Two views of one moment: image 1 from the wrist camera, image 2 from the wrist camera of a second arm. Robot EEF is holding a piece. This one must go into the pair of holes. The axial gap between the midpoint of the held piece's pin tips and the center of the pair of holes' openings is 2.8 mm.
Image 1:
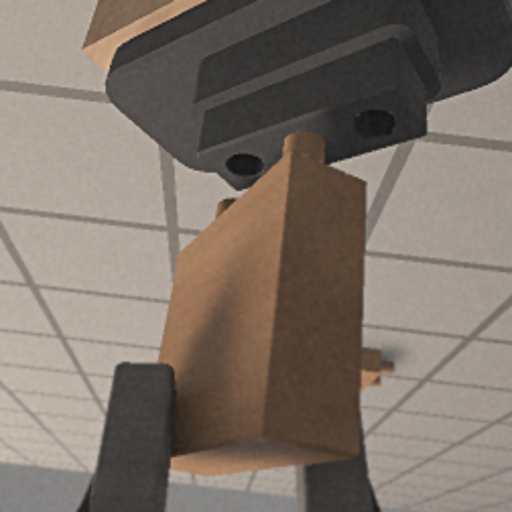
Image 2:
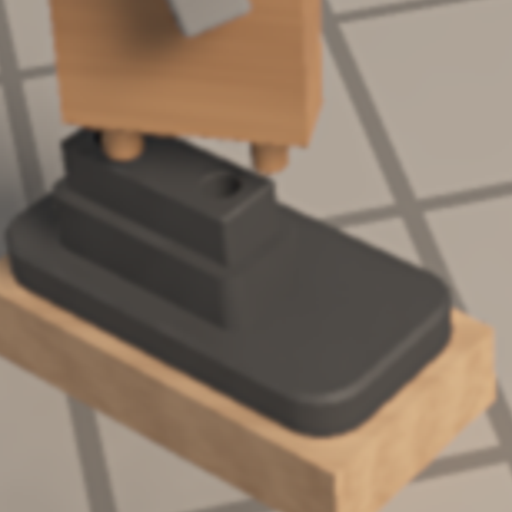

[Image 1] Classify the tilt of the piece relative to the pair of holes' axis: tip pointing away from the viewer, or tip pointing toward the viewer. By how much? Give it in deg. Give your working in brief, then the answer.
Tip at x=266, y=175
30 mm back along its center line: x=237, y=403
If it were straight, that would be at x=242, y=401
The difference has a component of 2.3 px away from the viewer
At about 2.45 px/mm, that's 2.3 / 2.45 = 0.9 mm
Its back end leans asin(0.9 / 30) = 2° that way, so its tip points toward the viewer
=> Toward, 2°
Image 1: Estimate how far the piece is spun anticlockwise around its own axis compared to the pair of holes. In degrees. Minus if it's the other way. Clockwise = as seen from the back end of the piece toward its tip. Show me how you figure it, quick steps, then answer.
Across its tip, its midline runs from x=250, y=168 to x=281, y=181
Matched to the pair of holes, that would run from x=256, y=165 to x=275, y=184
So it's rolled about 28° anticlockwise
=> +28
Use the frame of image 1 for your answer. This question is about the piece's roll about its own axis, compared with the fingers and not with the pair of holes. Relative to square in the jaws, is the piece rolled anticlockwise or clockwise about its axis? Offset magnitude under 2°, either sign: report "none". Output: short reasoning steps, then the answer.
Across its tip, its midline runs from x=250, y=168 to x=281, y=181
Square in the fingers, that would run from x=248, y=173 to x=283, y=177
So it's rolled about 26° clockwise
=> Clockwise
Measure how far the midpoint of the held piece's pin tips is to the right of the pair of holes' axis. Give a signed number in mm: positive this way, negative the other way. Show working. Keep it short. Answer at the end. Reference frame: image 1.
Tip at x=266, y=175, pair of holes at x=305, y=146
Gap along the axis ≈ 2.8 mm
Pushed straight in, it lands at x=267, y=158
Its miss has a component of 36.7 px to the left
Scale that way ≈ 7.55 px/mm
Offset = 36.7 / 7.55 = 4.9 mm
=> -4.9
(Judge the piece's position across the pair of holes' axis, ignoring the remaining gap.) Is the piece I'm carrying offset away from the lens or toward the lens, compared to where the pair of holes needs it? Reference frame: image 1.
It's offset away from the lens.
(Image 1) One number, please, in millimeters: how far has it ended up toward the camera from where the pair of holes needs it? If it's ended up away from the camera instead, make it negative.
-3.1 mm
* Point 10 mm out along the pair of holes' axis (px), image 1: x=301, y=211
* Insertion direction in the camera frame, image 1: [0.10, -0.85, 0.52]
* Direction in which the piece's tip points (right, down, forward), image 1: [0.12, -0.87, 0.49]
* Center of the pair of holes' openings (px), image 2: x=165, y=159
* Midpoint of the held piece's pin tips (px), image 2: x=196, y=158
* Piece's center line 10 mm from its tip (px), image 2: x=192, y=94
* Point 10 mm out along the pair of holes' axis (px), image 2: x=157, y=97
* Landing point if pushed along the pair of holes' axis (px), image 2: x=198, y=175
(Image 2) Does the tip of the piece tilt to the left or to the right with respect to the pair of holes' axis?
Left
